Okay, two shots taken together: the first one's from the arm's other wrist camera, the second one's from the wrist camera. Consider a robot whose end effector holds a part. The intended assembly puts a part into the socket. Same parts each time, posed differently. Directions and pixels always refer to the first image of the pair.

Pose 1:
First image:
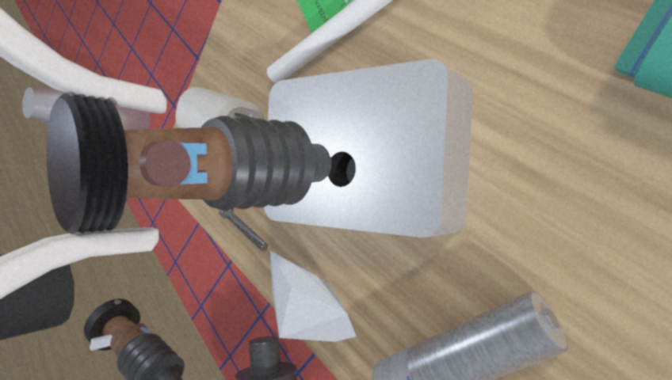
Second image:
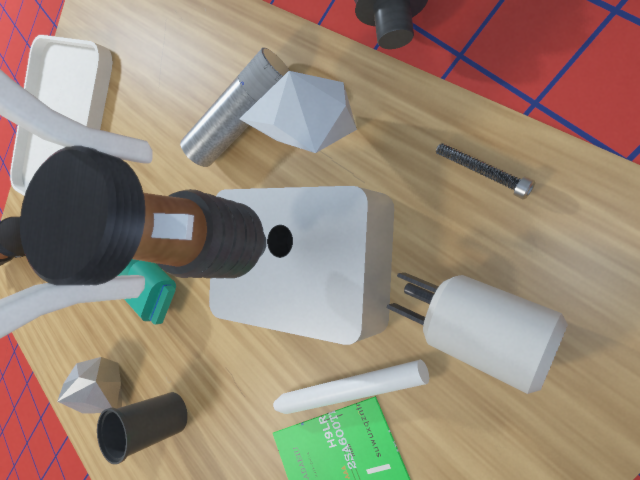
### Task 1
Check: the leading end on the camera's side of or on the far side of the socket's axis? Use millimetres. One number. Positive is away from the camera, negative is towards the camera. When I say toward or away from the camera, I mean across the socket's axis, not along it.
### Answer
-1
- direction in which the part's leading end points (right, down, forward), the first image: [0.71, -0.05, 0.70]

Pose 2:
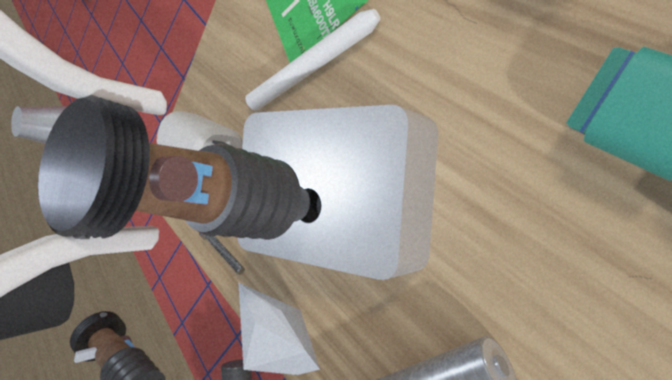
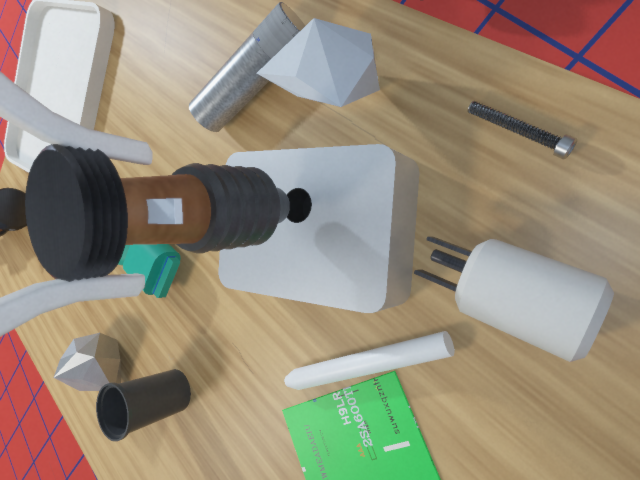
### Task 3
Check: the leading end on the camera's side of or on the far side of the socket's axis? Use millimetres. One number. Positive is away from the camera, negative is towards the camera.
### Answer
-3
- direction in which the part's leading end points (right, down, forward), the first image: [0.56, 0.14, 0.82]

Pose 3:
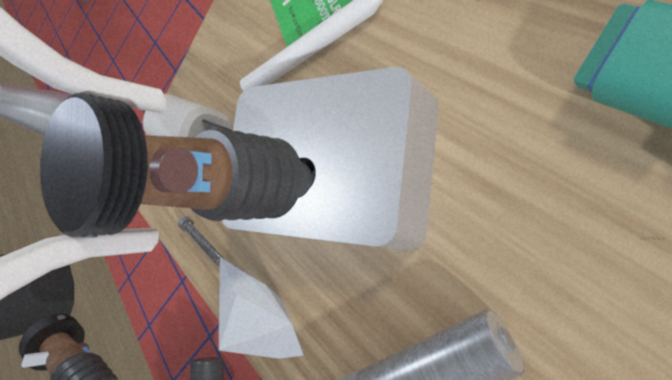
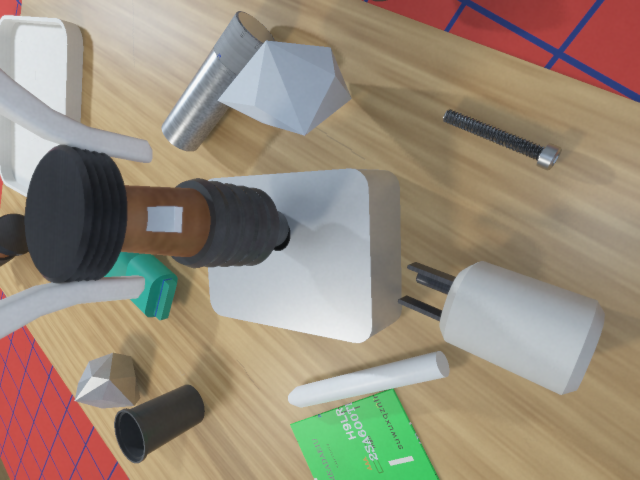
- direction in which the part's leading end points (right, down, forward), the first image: [0.57, 0.02, 0.82]

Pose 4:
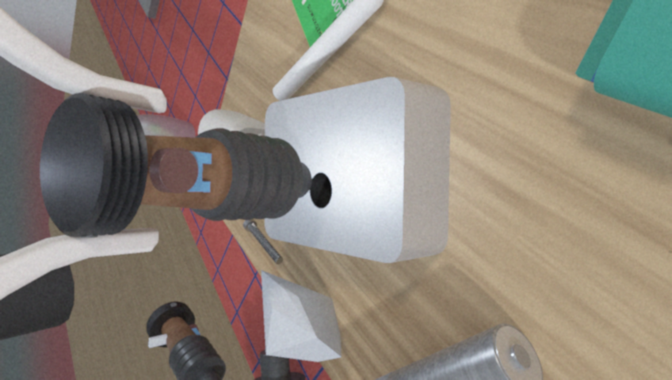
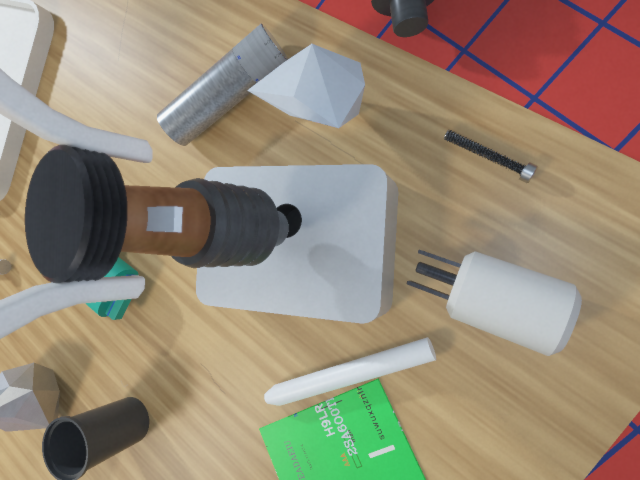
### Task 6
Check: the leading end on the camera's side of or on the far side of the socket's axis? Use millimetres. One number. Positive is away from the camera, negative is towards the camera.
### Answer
0
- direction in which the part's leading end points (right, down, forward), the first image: [0.57, 0.02, 0.82]

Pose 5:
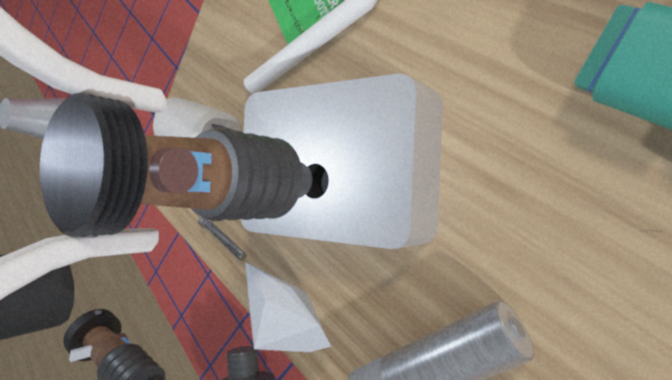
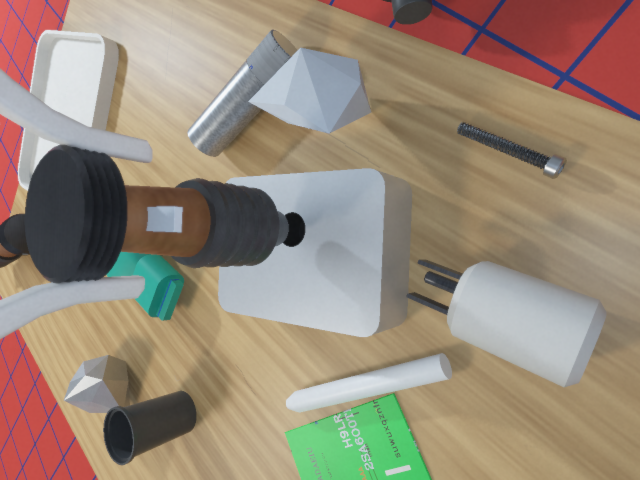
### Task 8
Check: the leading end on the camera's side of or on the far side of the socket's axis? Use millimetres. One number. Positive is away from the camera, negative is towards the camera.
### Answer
0
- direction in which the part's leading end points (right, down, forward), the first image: [0.57, 0.02, 0.82]
